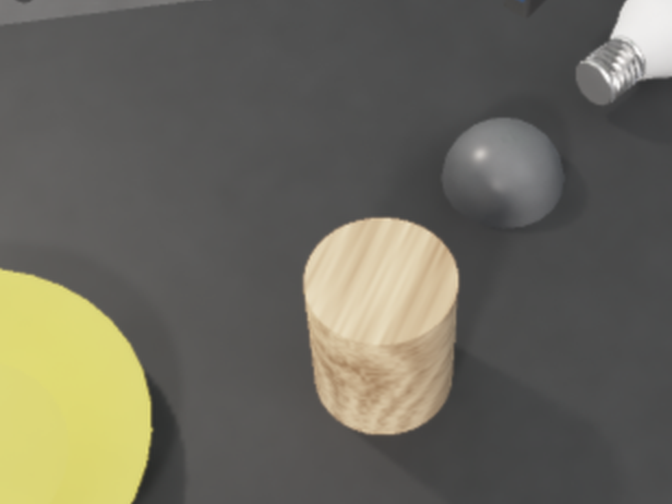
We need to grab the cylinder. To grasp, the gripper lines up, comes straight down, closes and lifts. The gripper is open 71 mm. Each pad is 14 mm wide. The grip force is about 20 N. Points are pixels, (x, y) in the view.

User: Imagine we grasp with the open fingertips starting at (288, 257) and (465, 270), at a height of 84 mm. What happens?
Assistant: The fingers miss it, and close on air.
